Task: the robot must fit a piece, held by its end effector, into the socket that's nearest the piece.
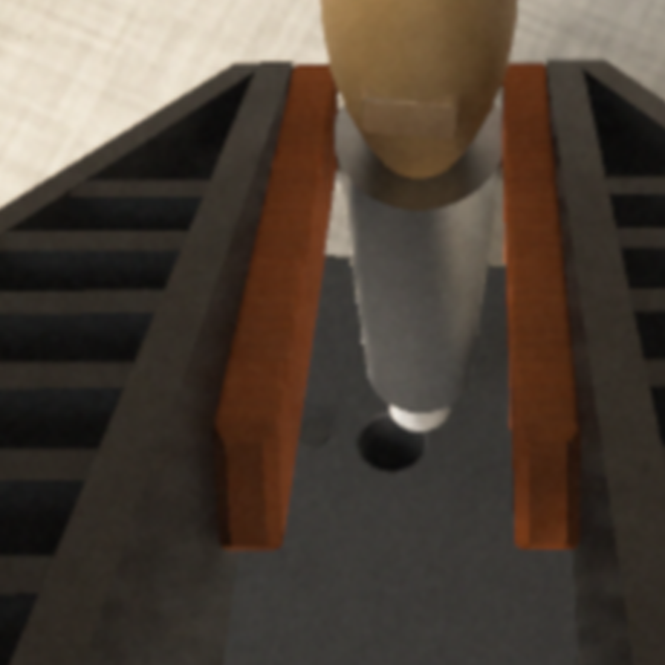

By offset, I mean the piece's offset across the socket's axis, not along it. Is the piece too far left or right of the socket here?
right
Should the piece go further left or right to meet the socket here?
left
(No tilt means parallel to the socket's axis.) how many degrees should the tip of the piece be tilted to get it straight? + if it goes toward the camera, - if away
+12°
